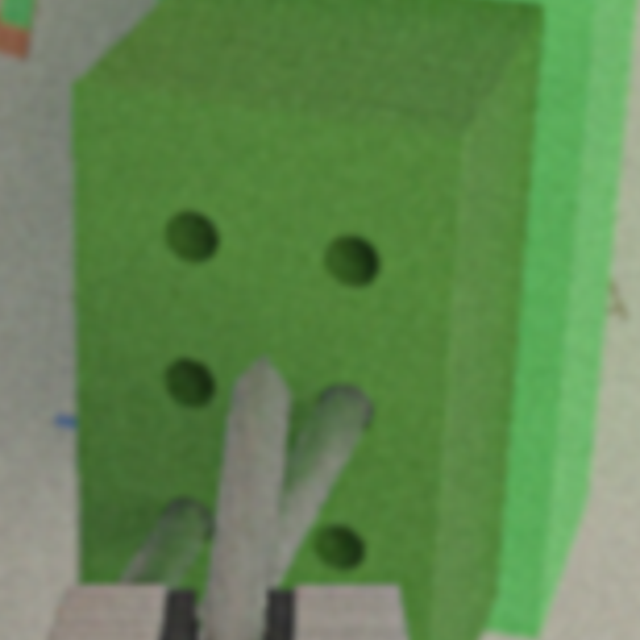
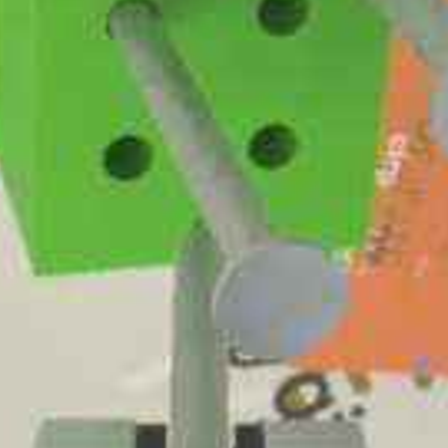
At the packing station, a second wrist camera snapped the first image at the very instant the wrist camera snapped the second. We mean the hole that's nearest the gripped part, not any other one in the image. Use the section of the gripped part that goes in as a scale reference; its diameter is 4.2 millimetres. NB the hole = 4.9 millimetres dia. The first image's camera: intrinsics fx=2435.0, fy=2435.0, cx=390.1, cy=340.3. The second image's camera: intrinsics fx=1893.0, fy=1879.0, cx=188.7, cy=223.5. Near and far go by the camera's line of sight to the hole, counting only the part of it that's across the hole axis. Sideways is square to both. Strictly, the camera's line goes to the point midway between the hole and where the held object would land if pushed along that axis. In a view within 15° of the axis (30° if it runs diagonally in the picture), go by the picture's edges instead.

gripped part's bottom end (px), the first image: [264, 358]
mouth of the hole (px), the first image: [352, 261]
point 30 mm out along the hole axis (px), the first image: [243, 431]
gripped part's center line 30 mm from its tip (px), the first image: [243, 562]
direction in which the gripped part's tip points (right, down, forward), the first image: [0.00, -0.44, 0.90]
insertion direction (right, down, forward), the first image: [0.25, -0.43, 0.87]
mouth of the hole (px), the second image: [128, 158]
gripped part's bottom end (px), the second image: [200, 219]
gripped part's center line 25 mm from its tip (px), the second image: [200, 393]
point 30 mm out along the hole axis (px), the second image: [210, 337]
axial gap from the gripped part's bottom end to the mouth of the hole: 15.2 mm
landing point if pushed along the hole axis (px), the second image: [159, 136]
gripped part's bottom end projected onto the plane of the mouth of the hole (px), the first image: [317, 277]
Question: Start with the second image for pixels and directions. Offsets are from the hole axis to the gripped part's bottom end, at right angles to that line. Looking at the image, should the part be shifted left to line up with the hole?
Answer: Yes
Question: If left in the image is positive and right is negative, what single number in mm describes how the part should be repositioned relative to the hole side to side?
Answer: +3.4 mm
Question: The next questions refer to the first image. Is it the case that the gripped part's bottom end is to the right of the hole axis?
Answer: no
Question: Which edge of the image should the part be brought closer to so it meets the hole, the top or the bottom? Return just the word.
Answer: top
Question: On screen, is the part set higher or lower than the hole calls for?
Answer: lower
